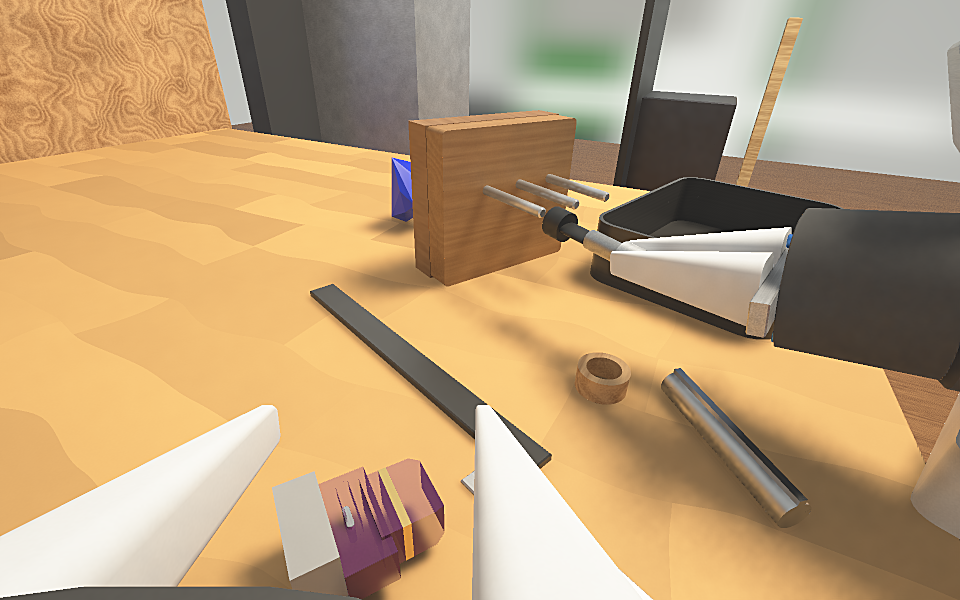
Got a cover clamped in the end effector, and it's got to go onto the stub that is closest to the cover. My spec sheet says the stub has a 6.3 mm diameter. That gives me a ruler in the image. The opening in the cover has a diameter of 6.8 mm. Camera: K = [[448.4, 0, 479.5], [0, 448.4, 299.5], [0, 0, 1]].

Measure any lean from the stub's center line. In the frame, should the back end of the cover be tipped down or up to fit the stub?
up
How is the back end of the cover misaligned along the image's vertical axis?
Tilted down
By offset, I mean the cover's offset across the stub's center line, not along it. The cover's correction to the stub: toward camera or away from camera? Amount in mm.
Toward camera, 2 mm.
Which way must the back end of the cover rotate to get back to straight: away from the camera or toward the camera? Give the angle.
Toward the camera, 3°
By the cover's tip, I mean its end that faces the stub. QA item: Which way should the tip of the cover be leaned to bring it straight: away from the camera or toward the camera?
The tip should be leaned 3° away from the camera.
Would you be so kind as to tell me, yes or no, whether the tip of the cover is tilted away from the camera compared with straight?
No
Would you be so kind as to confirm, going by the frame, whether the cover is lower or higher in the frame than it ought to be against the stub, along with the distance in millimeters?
Lower, 2 mm
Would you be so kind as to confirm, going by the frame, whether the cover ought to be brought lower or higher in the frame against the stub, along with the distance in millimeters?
Higher, 2 mm
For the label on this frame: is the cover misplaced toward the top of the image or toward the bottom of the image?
Bottom
